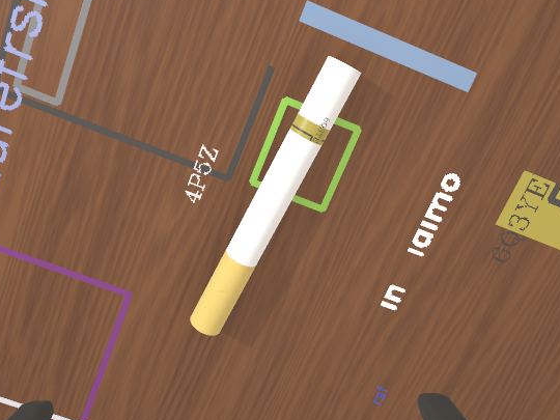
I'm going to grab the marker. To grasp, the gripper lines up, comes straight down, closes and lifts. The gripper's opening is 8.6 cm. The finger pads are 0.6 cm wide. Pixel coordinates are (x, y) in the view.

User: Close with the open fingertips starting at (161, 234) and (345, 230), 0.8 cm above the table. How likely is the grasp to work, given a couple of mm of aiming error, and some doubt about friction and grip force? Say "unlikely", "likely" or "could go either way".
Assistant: could go either way
